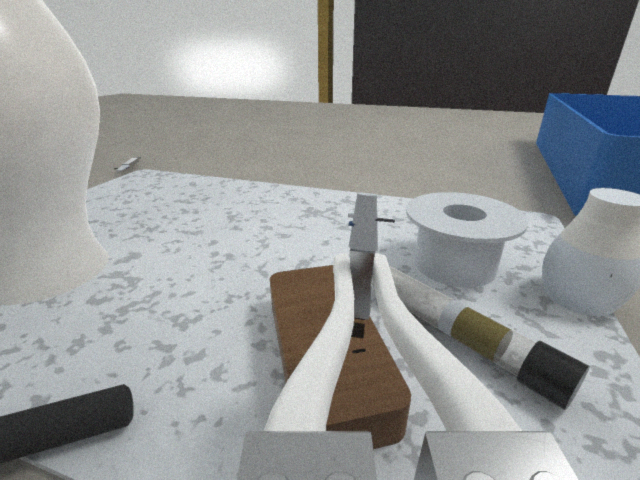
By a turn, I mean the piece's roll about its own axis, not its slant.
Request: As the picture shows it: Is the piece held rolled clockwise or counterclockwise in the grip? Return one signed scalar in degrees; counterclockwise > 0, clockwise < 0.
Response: -13.6
